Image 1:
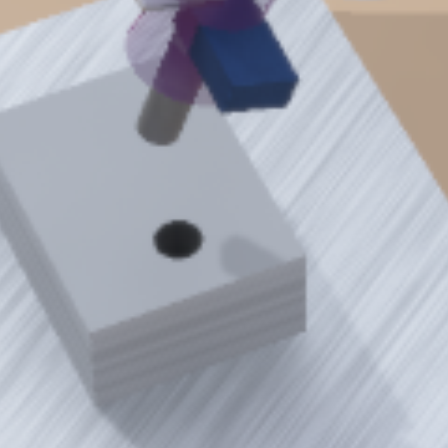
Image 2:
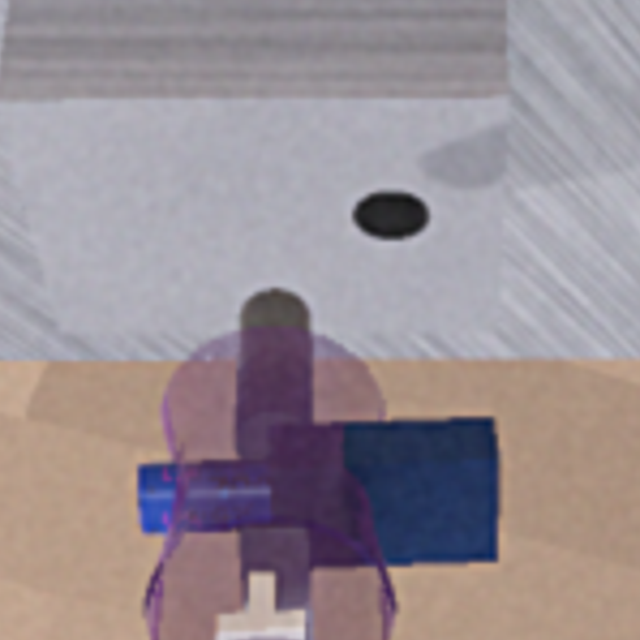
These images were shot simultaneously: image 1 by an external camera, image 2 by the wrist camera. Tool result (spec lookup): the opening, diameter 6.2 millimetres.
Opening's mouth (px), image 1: (178, 239)
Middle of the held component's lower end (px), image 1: (157, 130)
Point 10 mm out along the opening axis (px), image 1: (176, 189)
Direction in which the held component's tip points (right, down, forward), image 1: [-0.27, 0.60, 0.75]
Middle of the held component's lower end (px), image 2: (275, 317)
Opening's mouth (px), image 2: (391, 215)
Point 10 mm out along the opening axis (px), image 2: (390, 314)
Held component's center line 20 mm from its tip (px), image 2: (273, 479)
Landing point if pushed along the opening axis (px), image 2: (280, 206)
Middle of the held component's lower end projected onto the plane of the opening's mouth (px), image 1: (159, 187)
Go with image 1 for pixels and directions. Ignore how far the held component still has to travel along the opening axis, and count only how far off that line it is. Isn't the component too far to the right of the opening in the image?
No
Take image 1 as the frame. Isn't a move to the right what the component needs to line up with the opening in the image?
Yes
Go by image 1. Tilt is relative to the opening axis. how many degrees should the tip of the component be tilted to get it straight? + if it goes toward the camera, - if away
-4°
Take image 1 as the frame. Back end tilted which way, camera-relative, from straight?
Away from the camera.
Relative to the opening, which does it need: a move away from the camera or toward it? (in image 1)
toward
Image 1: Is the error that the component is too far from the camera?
Yes
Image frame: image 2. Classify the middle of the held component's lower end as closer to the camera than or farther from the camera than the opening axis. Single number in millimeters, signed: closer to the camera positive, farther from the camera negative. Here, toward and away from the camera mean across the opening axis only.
0.7
